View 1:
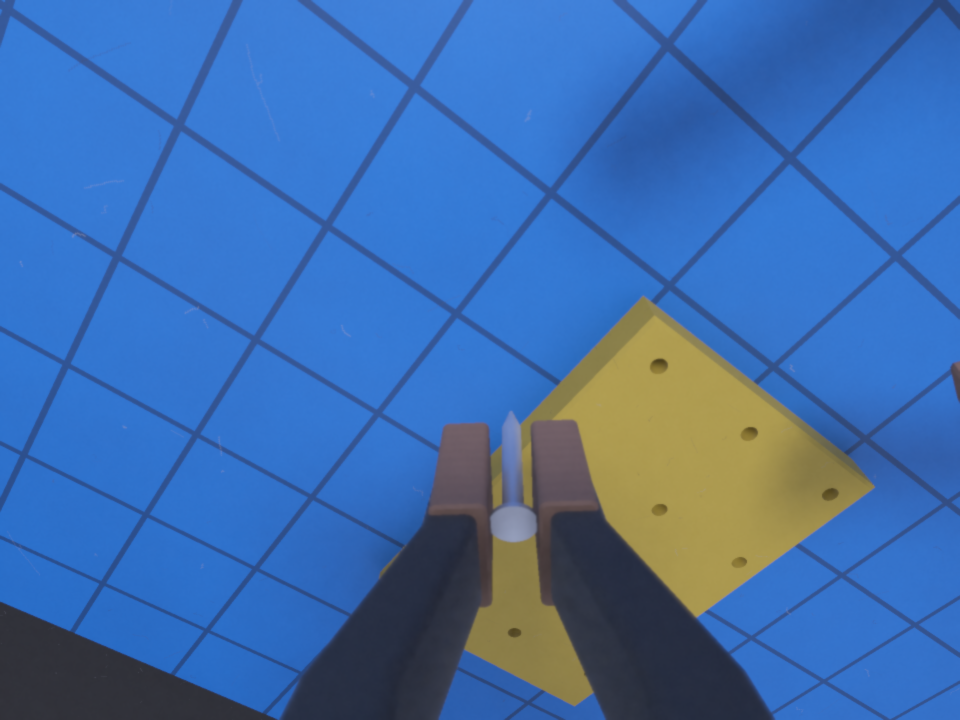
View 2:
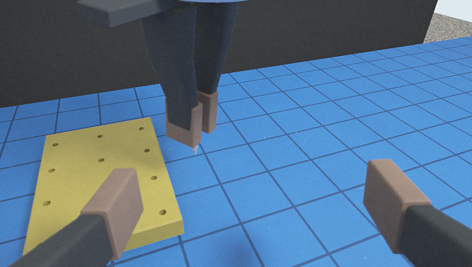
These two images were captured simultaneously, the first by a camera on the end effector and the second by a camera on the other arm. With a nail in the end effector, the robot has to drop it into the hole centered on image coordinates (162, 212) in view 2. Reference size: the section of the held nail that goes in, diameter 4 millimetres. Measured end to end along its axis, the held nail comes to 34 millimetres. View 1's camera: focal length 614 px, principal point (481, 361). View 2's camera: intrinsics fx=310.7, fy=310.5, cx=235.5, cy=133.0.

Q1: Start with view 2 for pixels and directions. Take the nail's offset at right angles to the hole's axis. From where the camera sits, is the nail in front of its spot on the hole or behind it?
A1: behind
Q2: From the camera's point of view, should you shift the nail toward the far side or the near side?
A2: The near side
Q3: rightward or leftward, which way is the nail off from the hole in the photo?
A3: rightward
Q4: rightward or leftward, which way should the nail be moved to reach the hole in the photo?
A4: leftward
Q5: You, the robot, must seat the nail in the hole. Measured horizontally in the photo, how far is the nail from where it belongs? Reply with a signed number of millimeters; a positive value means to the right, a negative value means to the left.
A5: +25 mm
